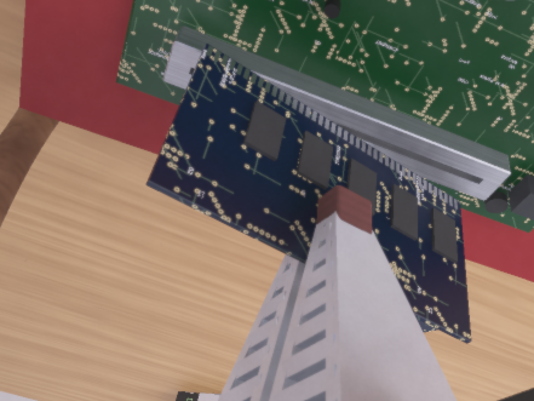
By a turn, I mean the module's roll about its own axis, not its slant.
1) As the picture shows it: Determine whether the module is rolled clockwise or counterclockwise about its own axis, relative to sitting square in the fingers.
counterclockwise
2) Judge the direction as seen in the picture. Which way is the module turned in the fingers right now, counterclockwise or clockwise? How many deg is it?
2 deg counterclockwise
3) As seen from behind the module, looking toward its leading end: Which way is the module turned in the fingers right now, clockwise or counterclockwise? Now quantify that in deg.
2 deg counterclockwise
